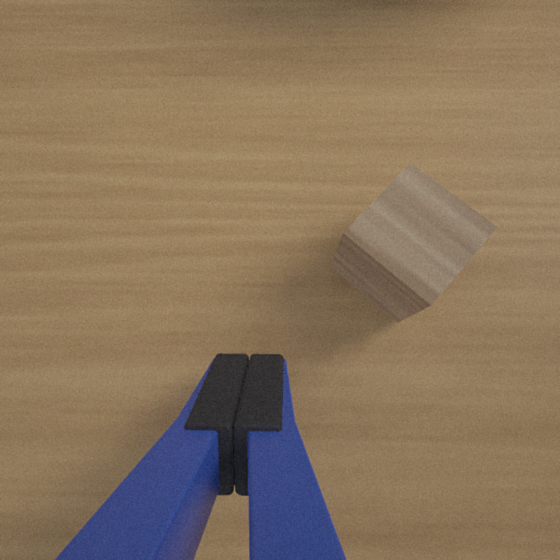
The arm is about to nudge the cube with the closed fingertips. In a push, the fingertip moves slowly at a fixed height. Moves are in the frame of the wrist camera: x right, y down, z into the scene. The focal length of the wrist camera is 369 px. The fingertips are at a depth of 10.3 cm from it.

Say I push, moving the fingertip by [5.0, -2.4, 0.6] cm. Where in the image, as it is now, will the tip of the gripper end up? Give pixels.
[421, 292]

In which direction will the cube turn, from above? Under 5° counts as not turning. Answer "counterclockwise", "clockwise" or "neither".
counterclockwise
